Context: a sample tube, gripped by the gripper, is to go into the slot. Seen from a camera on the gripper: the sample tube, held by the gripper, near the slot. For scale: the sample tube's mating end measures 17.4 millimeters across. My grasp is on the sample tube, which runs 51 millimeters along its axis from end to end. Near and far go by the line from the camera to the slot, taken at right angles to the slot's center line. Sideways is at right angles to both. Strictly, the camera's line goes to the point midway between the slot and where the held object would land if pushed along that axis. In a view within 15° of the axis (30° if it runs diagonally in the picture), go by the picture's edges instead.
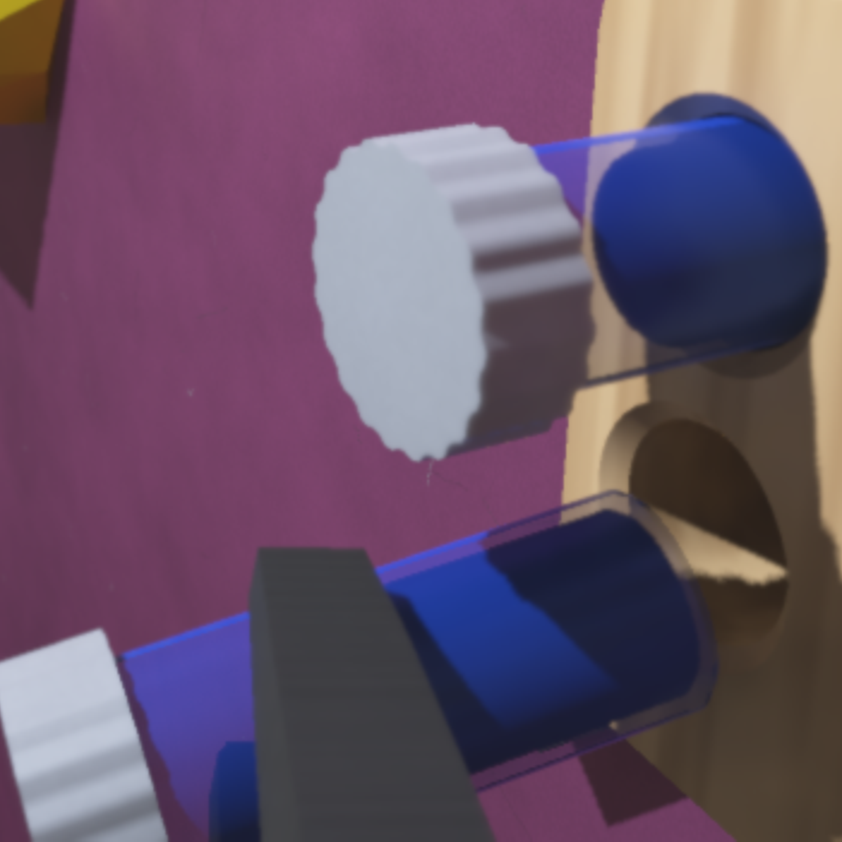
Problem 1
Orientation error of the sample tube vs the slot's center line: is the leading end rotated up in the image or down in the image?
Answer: Up

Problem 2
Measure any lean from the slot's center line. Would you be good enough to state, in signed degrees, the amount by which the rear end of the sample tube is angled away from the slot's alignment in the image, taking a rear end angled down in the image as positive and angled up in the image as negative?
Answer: +2°

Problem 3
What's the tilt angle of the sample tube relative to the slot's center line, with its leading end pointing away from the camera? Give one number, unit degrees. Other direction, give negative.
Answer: -15

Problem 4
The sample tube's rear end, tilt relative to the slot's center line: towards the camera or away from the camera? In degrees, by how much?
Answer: Away, 15 degrees

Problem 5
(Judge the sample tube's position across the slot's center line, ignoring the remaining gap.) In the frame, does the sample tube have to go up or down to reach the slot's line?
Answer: It has to go up in the frame.

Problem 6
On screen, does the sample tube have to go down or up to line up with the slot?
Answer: Up

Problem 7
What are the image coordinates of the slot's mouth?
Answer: (685, 536)

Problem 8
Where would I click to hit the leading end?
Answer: (661, 594)

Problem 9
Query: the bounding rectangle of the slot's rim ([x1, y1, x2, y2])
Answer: [611, 423, 770, 651]

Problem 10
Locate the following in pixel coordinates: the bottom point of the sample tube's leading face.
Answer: (702, 695)

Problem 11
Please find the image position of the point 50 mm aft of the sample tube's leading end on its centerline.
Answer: (42, 814)

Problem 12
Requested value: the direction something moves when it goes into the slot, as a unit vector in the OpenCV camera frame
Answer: [0.90, -0.12, 0.41]

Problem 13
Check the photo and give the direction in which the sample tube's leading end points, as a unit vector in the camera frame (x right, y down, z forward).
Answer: [0.95, -0.26, 0.20]

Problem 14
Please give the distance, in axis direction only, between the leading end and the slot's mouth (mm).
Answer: 3.5 mm

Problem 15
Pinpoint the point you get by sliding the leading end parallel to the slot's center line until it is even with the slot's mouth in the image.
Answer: (696, 583)
